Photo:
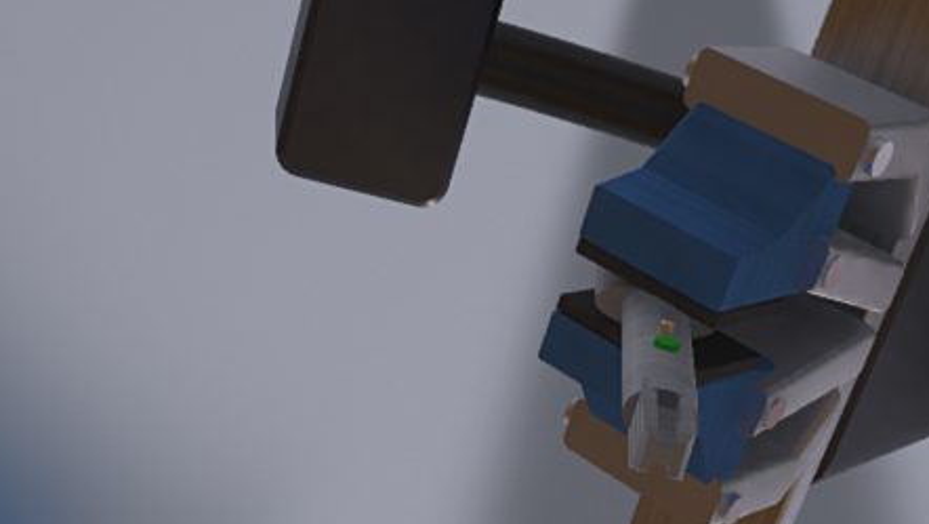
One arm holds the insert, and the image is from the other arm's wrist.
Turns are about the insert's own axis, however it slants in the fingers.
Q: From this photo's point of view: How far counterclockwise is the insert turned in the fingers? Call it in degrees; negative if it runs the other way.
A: 3.7
